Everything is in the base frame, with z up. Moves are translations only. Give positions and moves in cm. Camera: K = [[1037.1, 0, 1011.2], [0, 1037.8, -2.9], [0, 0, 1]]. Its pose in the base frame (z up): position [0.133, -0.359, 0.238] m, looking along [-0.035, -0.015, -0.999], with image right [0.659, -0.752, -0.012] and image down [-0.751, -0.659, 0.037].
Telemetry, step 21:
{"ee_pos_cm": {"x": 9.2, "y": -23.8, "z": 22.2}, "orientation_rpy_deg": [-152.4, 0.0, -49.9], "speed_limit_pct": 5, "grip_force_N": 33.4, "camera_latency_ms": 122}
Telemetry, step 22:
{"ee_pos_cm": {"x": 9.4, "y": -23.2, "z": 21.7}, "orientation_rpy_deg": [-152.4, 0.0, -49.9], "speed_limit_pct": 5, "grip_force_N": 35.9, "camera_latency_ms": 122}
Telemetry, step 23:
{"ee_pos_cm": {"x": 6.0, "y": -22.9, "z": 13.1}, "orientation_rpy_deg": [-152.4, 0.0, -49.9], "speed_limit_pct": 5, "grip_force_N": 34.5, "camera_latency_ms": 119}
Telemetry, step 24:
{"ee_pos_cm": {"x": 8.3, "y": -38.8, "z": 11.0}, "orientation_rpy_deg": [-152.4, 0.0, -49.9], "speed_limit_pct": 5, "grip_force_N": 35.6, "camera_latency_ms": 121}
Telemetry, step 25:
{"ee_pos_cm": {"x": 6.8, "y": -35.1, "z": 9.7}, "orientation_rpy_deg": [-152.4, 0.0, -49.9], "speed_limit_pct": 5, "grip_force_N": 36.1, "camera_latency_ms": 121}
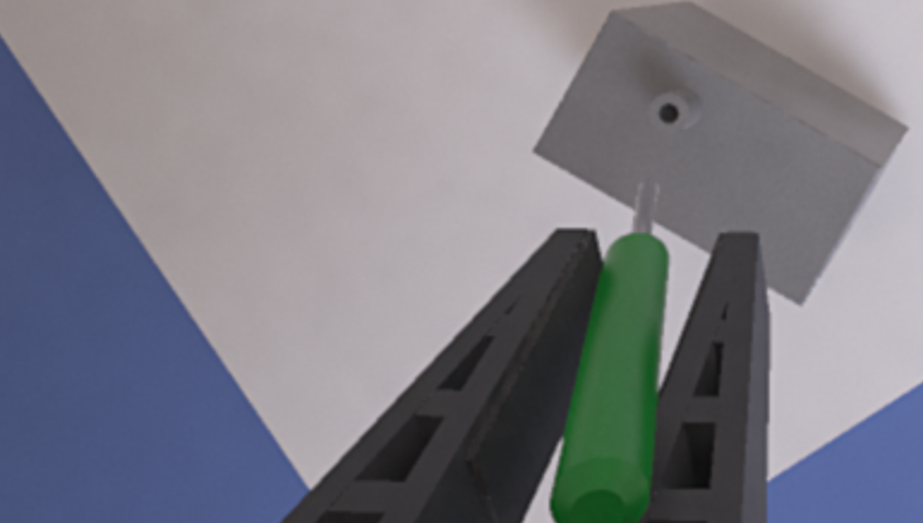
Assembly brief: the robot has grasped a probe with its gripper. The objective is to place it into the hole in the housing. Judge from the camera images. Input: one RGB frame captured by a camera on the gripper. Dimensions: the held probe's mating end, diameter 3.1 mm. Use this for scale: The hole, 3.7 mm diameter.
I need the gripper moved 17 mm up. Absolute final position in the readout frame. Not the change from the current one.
{"x": 6.8, "y": -35.1, "z": 11.4}

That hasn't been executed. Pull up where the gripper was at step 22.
{"x": 9.4, "y": -23.2, "z": 21.7}

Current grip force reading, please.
36.1 N
